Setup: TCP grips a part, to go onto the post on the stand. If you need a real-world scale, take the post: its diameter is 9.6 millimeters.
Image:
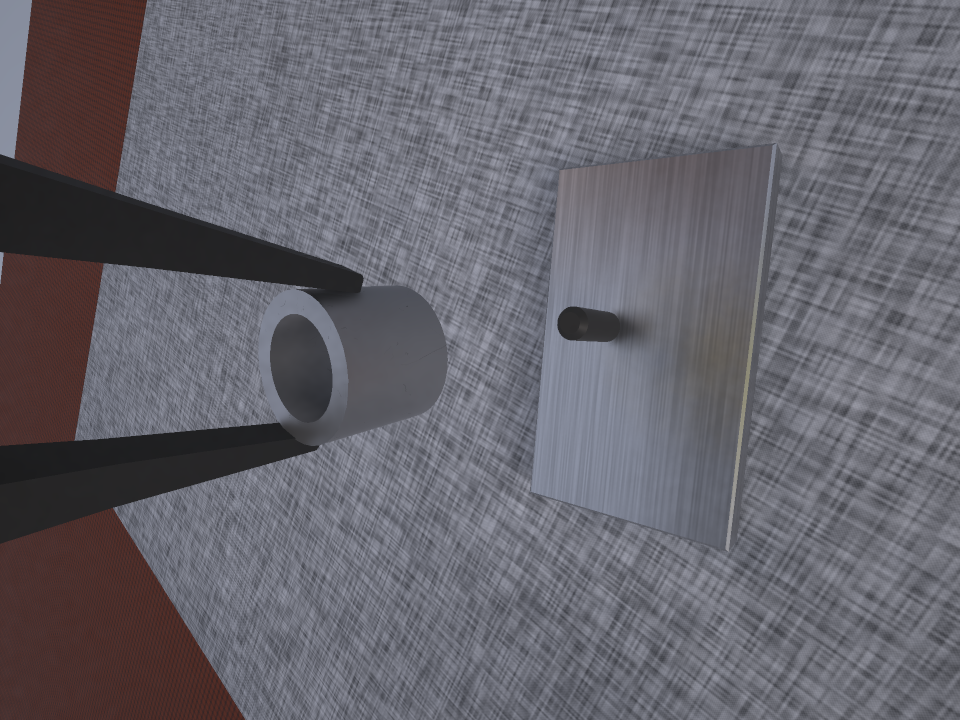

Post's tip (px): [569, 323]
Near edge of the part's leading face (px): [448, 356]
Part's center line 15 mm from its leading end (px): [333, 363]
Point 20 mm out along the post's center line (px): [532, 319]
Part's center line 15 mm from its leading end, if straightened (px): [336, 351]
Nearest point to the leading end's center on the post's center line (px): [418, 307]
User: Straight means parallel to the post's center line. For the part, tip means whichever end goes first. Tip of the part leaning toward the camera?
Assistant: Yes
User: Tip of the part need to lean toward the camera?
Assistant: No
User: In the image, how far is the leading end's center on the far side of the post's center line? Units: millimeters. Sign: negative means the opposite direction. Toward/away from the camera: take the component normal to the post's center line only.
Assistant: 4
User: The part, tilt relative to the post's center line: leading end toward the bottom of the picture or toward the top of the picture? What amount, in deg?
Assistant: 8° up
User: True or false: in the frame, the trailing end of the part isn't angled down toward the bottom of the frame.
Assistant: False
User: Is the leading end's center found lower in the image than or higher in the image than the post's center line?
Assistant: Lower
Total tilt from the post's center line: 8°
